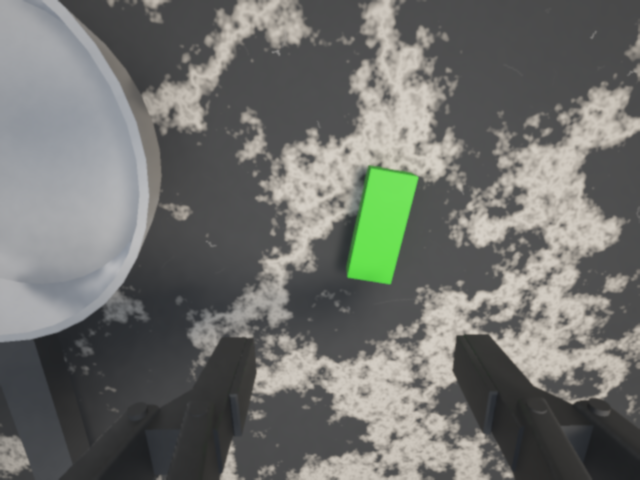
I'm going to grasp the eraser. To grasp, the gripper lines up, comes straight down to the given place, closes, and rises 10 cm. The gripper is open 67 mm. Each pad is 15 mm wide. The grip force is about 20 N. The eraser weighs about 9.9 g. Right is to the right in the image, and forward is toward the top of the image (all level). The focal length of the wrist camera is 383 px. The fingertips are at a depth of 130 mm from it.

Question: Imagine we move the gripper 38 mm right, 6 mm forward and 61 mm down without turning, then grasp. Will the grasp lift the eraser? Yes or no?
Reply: No
